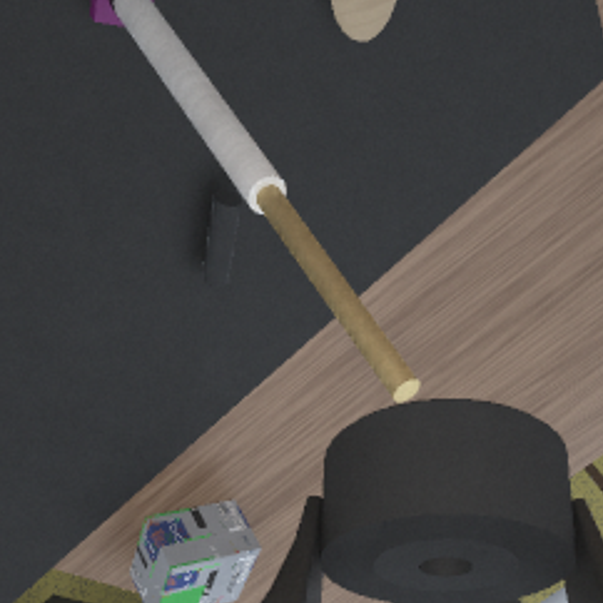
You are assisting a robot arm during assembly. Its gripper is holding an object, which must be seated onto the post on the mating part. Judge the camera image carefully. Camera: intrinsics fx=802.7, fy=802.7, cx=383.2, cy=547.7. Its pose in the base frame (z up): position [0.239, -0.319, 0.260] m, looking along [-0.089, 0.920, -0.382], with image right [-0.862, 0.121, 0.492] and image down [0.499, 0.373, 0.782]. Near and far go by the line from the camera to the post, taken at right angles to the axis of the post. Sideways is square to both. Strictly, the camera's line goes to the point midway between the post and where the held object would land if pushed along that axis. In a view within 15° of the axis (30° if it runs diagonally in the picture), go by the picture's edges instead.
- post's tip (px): [406, 391]
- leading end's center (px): [444, 461]
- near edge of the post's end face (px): [402, 384]
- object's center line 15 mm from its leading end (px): [445, 551]
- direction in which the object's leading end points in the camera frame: [0.02, -0.92, 0.38]
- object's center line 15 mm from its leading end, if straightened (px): [497, 536]
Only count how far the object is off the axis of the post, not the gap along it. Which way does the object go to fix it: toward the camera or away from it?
Away from the camera, 39.3 mm.
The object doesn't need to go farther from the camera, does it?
Yes, it does.
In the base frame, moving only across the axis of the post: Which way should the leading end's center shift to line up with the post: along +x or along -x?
-x
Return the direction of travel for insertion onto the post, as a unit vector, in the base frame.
[0.00, 0.00, -1.00]
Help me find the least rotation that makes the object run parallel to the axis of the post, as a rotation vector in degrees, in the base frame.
[0, -31, 0]
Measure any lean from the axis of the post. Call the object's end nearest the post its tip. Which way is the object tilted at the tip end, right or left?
Right
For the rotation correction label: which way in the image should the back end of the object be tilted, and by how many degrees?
Right, 29.6°
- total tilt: 30.7 degrees
